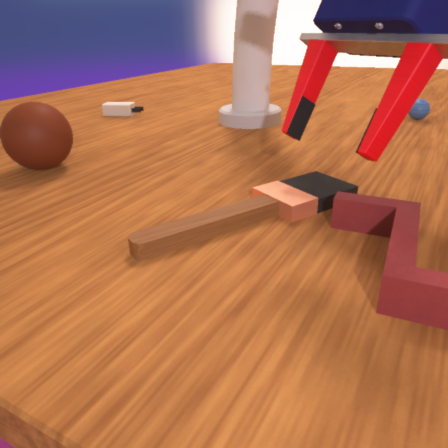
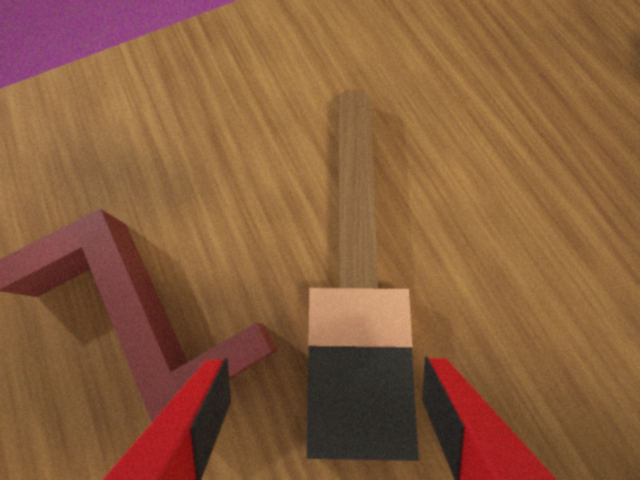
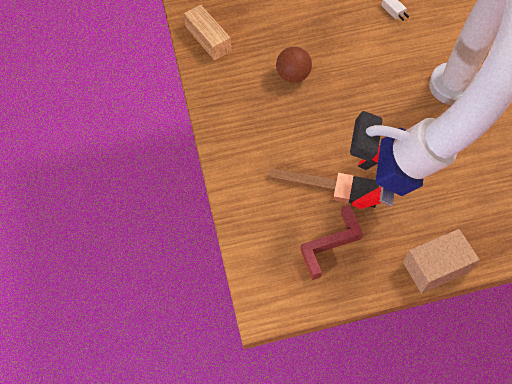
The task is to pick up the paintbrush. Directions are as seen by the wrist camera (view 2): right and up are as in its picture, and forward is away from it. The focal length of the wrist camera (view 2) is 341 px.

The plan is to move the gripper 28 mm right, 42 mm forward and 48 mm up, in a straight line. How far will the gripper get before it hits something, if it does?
All the way

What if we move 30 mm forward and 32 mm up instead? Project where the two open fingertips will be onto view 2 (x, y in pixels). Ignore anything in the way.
[248, 277] and [401, 275]

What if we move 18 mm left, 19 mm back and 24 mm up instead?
[150, 323] and [381, 321]

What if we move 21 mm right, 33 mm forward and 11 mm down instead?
[296, 374] and [448, 373]
